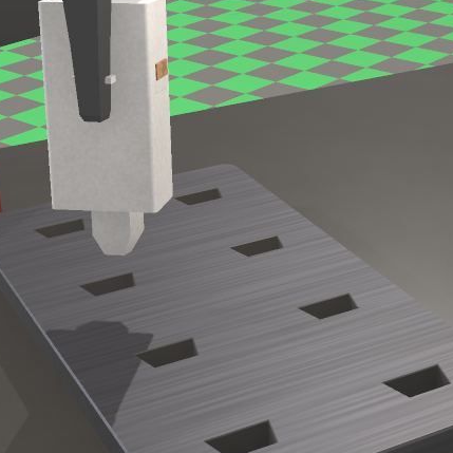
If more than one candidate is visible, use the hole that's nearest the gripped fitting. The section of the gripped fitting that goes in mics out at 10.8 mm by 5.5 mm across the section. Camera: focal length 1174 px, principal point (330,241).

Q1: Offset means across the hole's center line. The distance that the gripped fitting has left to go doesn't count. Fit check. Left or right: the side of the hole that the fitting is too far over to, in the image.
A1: Right
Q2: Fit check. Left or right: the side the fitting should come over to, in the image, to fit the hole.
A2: Left
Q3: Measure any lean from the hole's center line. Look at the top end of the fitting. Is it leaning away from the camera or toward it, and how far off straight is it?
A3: Away from the camera, 8 degrees
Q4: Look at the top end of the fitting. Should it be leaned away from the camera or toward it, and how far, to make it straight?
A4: Toward the camera, 8 degrees
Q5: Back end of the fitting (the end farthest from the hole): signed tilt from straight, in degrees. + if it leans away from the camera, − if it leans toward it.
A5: 8°
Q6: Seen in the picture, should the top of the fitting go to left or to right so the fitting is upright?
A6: left
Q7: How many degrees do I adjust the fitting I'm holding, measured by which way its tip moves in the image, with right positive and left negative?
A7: 3°
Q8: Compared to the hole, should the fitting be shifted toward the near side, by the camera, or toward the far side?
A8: Toward the far side, 7 mm.
